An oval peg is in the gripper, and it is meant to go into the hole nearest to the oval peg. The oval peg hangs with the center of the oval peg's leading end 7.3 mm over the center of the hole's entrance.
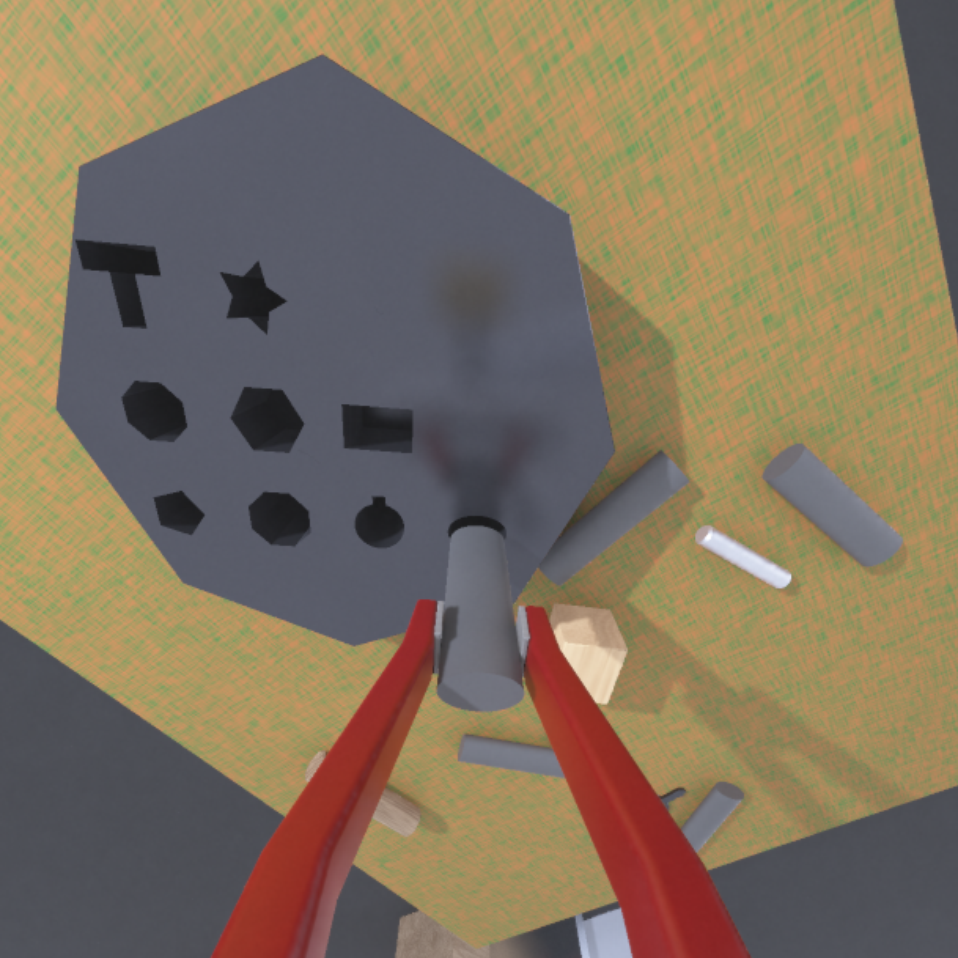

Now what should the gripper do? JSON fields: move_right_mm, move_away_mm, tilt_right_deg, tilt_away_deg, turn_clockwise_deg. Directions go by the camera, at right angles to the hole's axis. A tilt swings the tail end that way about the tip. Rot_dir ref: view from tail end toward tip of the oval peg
{"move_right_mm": 0.0, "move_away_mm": 0.3, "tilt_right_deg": 0, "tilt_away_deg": 0, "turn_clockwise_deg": 0}
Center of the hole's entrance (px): (477, 533)
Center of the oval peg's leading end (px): (477, 540)
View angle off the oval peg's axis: 28°
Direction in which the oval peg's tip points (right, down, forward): [-0.01, -0.45, 0.89]
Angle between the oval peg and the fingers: 1°
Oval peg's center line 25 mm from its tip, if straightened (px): (478, 571)
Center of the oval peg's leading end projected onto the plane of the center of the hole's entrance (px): (477, 532)
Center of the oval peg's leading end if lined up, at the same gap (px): (477, 540)
